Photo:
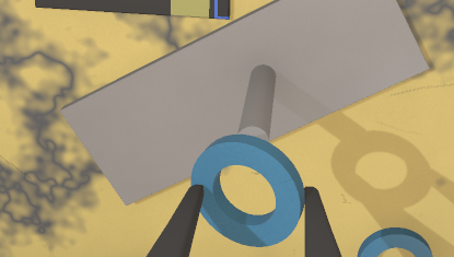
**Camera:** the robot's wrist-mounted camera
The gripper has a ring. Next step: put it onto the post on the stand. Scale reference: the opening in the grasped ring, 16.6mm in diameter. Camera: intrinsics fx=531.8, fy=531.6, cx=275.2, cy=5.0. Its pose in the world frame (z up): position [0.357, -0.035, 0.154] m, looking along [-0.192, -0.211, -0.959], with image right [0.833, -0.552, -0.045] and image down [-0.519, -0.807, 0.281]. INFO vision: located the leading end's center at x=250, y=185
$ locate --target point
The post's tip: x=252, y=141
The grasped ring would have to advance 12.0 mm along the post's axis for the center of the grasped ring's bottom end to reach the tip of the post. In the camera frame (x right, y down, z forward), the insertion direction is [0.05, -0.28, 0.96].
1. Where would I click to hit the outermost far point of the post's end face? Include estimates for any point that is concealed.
x=250, y=155
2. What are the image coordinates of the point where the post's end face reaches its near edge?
x=254, y=126
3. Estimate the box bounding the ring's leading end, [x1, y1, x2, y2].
[198, 133, 305, 235]
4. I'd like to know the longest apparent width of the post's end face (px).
33 px
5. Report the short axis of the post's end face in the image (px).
29 px
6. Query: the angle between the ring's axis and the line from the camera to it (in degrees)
41°
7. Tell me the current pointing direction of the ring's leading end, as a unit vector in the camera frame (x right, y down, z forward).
[0.33, -0.26, 0.91]
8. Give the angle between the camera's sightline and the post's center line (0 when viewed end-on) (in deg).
31°
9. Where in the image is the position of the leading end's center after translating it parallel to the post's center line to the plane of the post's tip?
x=254, y=159
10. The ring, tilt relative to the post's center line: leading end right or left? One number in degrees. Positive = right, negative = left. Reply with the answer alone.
17
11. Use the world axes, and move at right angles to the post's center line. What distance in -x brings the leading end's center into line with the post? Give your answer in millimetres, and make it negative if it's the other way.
-3
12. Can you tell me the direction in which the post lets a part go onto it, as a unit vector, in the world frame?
[0.00, 0.00, -1.00]
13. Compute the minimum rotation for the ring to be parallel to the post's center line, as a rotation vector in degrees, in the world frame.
[10, 14, 0]
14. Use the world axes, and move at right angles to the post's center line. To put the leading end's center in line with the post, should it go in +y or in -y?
+y
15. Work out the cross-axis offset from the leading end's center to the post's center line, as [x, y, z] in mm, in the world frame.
[2.8, 4.9, 0.0]
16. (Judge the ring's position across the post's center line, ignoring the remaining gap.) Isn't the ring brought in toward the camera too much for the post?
No
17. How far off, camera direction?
5 mm too far from the camera.
